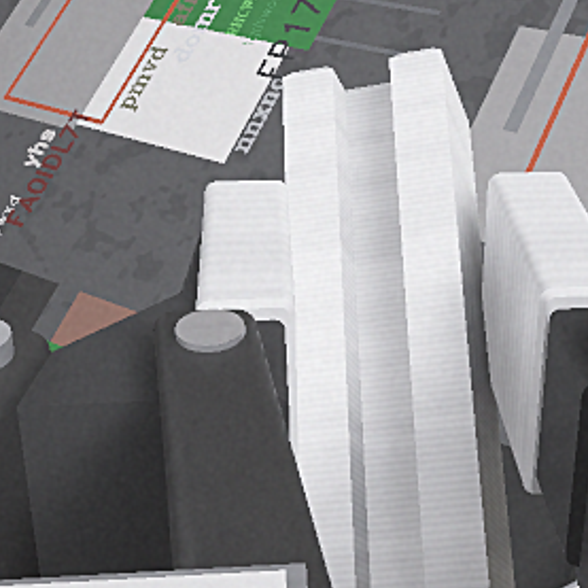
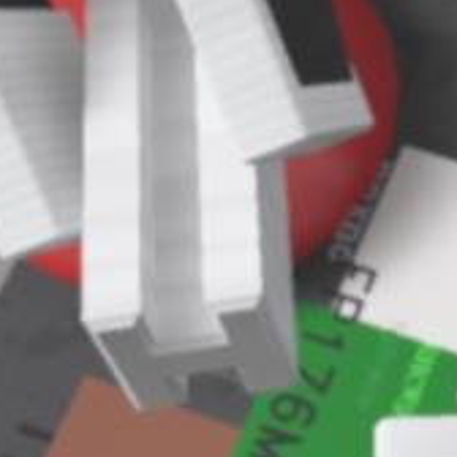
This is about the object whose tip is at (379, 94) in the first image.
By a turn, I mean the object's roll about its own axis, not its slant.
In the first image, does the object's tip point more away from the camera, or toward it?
away
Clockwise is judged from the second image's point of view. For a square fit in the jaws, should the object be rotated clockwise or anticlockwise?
anticlockwise
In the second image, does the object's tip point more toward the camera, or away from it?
toward
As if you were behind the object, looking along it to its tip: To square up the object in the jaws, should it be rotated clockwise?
yes
